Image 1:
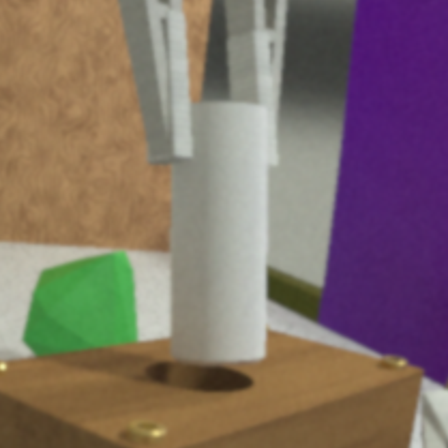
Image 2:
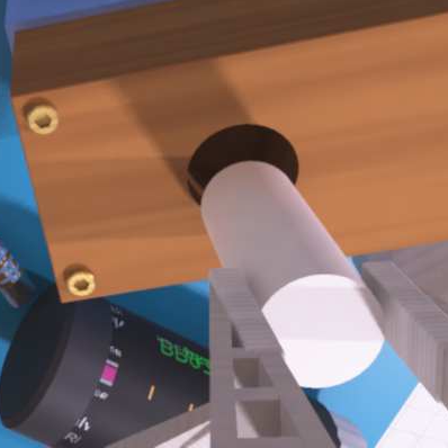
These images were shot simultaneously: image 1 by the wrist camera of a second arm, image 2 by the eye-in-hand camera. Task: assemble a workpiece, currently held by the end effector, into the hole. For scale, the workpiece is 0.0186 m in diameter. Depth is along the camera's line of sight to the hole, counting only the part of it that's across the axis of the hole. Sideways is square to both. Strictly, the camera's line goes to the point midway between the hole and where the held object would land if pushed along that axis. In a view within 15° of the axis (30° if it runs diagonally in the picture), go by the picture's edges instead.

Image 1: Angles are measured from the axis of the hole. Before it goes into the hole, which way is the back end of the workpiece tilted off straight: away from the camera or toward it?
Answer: The back end is tilted 6° away from the camera.

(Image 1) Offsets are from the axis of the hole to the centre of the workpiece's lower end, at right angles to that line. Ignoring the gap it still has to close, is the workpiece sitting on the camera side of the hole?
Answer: Yes

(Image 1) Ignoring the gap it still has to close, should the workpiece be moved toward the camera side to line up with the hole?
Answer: No

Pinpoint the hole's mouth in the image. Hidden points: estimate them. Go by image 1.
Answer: [199, 376]

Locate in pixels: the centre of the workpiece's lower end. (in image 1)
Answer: [217, 359]

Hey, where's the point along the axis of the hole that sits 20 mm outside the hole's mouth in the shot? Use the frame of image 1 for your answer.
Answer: [210, 277]

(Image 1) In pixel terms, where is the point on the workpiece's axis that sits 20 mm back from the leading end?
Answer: [218, 257]

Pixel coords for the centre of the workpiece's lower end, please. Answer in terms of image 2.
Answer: [247, 203]

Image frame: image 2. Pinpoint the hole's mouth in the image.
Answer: [242, 173]

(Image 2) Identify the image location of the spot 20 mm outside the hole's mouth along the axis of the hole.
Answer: [265, 227]

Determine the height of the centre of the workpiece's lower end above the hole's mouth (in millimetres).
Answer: 4.5

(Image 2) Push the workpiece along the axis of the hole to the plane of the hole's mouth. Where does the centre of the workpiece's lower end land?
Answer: [242, 192]

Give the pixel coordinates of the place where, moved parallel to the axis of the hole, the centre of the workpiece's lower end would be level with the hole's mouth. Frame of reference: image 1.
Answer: [214, 381]
